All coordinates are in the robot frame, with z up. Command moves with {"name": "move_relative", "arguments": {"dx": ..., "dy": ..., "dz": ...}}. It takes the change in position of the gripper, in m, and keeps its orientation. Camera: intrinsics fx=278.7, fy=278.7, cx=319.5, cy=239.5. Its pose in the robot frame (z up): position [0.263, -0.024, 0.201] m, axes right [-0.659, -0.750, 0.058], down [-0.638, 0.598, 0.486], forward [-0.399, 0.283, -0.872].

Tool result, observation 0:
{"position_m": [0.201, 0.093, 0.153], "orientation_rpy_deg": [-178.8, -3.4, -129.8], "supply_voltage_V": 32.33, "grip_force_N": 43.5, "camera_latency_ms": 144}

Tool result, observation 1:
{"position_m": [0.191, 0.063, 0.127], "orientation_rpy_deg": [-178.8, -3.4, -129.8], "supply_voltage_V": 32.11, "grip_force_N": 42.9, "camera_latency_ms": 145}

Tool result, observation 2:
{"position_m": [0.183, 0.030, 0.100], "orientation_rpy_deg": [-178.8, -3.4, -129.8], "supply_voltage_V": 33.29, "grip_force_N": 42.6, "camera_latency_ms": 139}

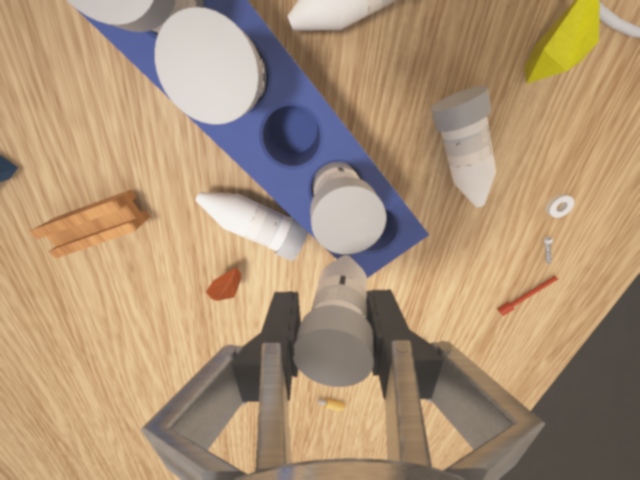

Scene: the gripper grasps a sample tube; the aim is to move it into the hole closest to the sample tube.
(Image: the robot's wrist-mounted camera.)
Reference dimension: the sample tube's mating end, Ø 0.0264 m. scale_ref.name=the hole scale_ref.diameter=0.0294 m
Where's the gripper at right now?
[0.183, 0.030, 0.100]

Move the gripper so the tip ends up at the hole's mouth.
{"name": "move_relative", "arguments": {"dx": 0.003, "dy": -0.025, "dz": -0.002}}

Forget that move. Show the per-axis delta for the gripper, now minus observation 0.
[-0.018, -0.063, -0.053]
